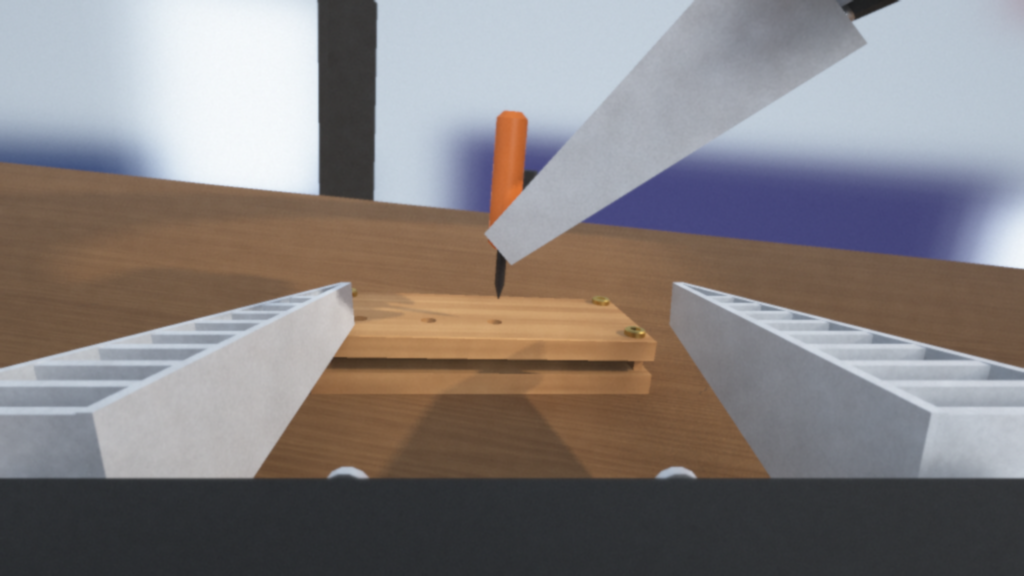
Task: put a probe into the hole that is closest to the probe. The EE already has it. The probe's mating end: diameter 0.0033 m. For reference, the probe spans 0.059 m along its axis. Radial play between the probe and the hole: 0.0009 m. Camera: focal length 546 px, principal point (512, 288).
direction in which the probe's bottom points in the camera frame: [-0.08, 0.96, 0.26]
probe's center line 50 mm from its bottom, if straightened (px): (510, 141)
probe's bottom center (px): (498, 298)
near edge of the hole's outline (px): (494, 324)
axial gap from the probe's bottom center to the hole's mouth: 8.1 mm
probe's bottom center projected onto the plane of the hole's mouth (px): (496, 322)
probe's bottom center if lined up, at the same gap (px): (496, 298)
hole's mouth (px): (494, 321)
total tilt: 0°
